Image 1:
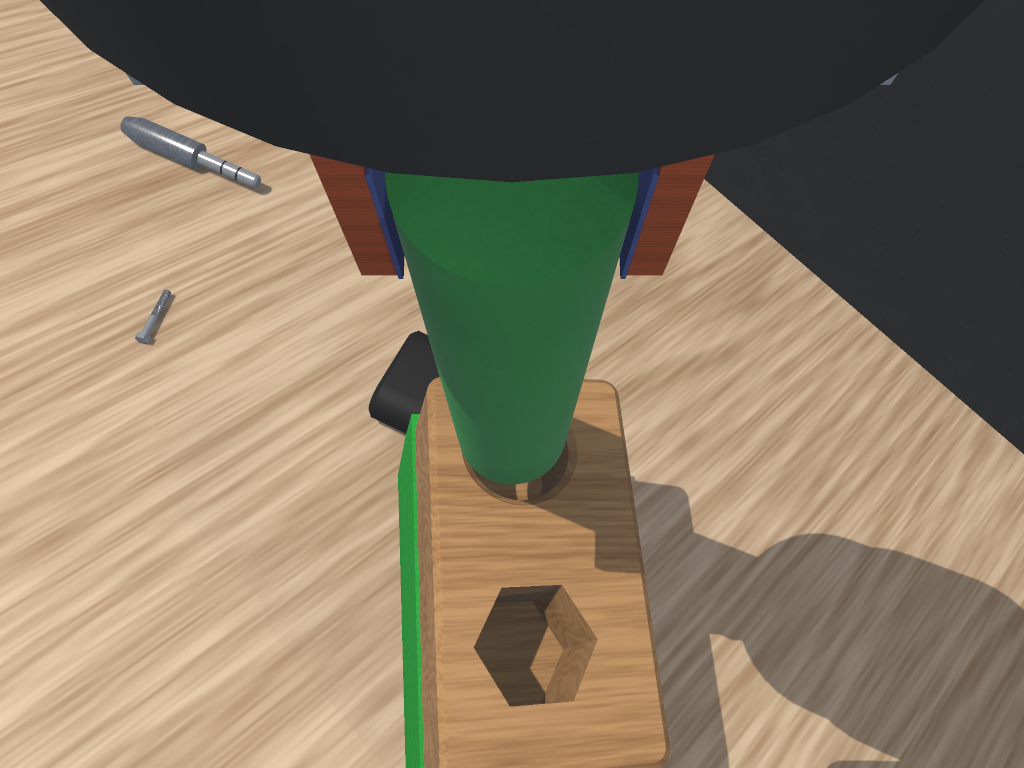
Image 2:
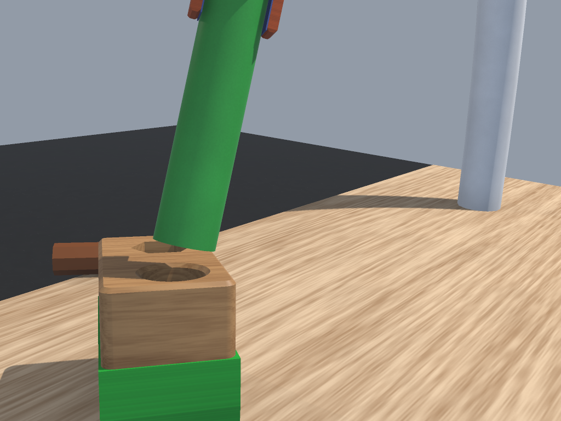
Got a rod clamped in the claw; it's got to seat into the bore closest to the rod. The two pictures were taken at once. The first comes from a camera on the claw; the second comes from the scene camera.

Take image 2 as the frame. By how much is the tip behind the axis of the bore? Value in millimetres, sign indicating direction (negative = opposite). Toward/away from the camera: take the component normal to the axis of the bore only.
0
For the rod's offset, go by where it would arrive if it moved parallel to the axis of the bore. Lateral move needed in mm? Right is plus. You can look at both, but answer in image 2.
-5 mm
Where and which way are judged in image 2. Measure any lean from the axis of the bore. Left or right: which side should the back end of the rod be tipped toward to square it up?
Left
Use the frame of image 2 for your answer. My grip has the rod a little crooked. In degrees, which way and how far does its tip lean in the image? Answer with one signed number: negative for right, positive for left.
12.4°
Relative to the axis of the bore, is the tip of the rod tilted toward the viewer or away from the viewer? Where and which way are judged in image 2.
toward
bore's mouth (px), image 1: (520, 446)
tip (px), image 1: (512, 430)
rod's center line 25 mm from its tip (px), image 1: (512, 403)
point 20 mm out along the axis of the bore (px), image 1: (538, 421)
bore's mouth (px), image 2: (173, 271)
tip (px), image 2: (184, 244)
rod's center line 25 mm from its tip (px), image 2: (195, 189)
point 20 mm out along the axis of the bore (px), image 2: (172, 227)
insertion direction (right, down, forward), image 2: [-0.02, 0.99, 0.16]
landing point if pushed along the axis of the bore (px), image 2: (184, 271)
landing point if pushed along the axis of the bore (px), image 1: (502, 446)
